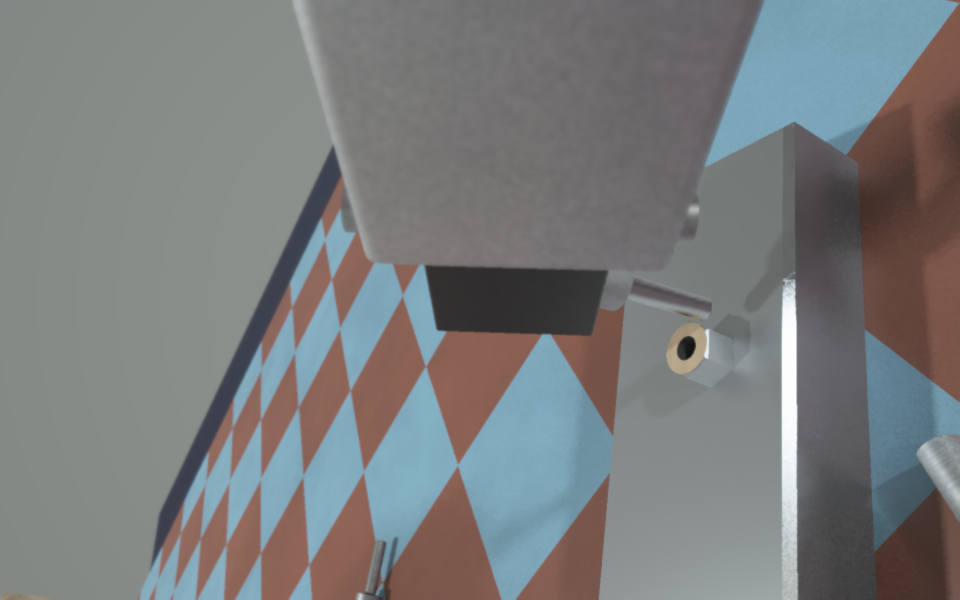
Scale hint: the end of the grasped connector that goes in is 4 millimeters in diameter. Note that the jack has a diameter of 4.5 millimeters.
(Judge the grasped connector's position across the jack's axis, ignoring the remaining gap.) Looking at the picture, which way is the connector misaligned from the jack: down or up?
Up
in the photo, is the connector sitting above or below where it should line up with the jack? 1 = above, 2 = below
1
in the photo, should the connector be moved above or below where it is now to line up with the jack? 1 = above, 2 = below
2
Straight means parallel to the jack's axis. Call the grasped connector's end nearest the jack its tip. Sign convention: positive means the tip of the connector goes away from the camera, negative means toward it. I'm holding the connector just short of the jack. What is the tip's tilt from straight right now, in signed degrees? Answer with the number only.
-6
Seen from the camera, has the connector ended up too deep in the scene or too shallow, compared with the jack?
Too shallow
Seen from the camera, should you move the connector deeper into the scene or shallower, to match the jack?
Deeper
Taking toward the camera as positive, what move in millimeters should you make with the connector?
-1.3 mm
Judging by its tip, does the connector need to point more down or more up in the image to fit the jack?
down
